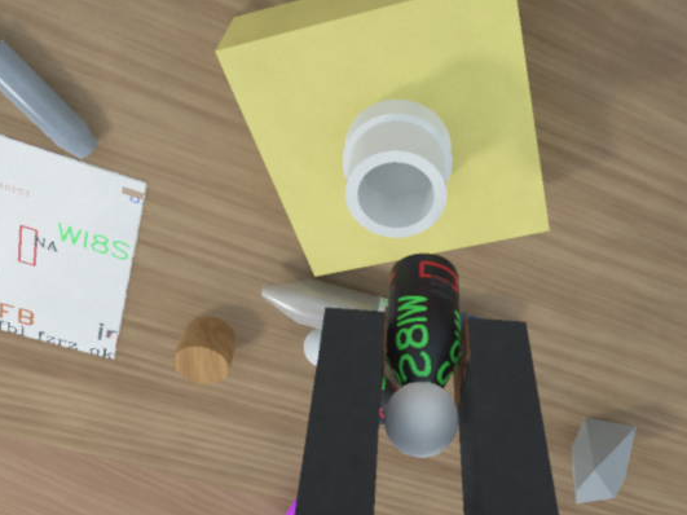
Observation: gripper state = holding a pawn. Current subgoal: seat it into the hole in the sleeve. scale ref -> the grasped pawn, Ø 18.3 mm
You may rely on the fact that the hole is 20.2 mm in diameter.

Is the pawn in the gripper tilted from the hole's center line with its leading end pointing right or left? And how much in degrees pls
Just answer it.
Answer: 1 degree right
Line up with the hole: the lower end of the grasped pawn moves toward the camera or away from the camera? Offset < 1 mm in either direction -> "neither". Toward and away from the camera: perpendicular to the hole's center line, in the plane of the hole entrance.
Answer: Toward
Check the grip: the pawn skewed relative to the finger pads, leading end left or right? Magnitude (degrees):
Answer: 1 degree right
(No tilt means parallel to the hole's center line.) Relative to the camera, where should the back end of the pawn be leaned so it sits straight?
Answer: Toward the camera
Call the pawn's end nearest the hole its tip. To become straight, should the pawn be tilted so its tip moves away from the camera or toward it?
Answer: It should be tilted so its tip moves away from the camera.
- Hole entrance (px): [396, 196]
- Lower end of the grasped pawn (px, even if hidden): [423, 277]
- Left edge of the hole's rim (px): [357, 195]
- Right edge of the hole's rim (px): [434, 196]
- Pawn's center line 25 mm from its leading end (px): [422, 350]
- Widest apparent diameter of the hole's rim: 77 px
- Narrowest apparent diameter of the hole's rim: 65 px
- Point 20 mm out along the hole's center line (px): [394, 242]
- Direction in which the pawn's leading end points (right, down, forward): [0.03, -0.73, 0.68]
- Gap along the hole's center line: 12 mm
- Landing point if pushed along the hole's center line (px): [423, 248]
